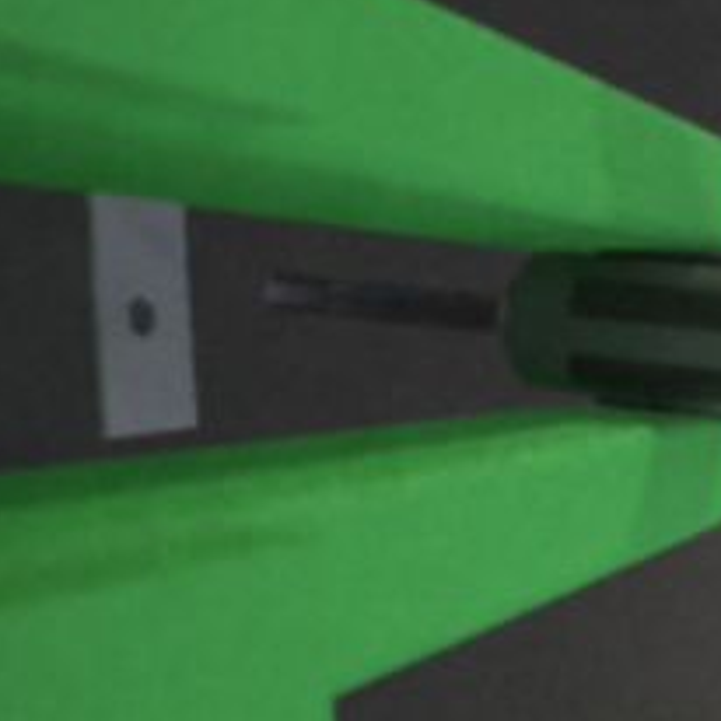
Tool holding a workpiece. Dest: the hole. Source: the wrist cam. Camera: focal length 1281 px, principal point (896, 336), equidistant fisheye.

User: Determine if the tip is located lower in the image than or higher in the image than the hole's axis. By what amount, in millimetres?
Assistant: higher, 1.2 mm

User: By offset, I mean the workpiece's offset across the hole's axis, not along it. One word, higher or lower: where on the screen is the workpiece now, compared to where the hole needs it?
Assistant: higher

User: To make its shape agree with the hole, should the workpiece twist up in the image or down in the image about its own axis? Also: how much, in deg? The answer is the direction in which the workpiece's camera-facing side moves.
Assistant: Hard to tell from this view: probably between 8° up and 27° down. I'd look again from closer, or from another side.

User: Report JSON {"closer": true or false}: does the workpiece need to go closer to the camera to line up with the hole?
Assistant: {"closer": true}

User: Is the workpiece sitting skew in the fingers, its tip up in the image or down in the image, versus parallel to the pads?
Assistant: up

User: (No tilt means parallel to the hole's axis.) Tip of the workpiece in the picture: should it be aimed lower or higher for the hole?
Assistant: lower

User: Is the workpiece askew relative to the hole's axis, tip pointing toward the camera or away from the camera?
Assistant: away

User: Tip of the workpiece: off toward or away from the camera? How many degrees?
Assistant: Away, 7°

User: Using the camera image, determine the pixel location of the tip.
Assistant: (274, 291)

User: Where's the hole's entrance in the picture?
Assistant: (142, 316)

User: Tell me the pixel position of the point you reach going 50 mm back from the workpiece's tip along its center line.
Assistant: (656, 330)

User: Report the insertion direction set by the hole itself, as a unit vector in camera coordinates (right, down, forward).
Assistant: [-0.98, 0.07, 0.16]

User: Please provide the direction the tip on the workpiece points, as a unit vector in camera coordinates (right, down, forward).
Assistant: [-0.96, -0.09, 0.26]

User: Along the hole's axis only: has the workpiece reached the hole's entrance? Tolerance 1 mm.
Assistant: no

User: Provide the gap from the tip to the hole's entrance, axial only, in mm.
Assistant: 14.0 mm

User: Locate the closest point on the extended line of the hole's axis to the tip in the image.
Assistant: (232, 306)

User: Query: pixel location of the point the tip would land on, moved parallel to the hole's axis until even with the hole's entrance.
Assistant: (185, 301)

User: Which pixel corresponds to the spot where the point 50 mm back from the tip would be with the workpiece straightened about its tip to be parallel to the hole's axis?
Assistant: (677, 249)
